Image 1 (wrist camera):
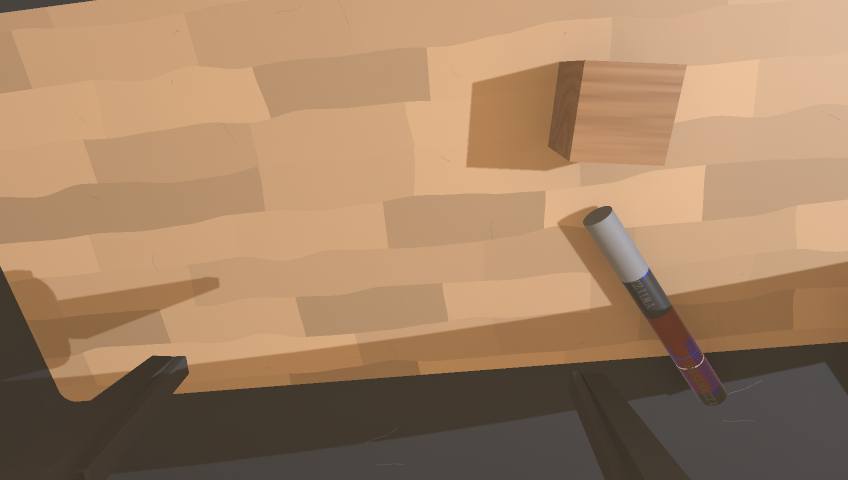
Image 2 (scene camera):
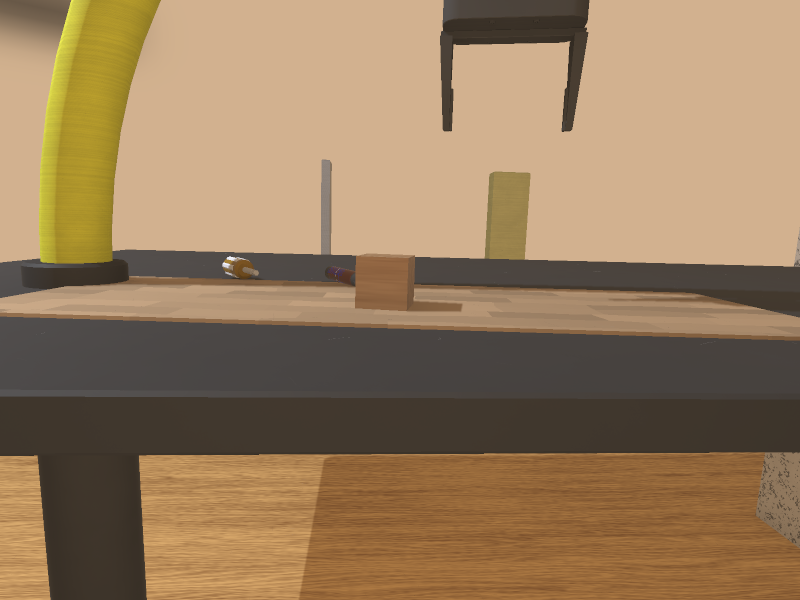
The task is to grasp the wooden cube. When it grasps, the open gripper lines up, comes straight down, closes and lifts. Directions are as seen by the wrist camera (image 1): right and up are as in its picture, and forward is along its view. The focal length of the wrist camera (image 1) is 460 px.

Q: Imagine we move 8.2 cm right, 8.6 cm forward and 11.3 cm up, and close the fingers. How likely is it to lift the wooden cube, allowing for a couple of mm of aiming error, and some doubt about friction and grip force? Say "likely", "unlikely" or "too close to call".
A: unlikely

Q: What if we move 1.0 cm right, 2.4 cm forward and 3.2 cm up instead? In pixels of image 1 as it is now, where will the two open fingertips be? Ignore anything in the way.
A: [262, 233] and [575, 244]

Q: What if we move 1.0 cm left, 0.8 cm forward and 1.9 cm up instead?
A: [167, 281] and [520, 294]

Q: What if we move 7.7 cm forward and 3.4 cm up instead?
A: [284, 230] and [509, 238]

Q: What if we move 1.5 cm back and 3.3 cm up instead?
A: [151, 227] and [591, 243]

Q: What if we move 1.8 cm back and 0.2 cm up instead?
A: [144, 377] and [595, 396]

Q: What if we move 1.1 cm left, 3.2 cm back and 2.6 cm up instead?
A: [32, 263] and [565, 283]

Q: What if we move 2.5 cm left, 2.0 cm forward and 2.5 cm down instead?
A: [138, 432] and [459, 446]
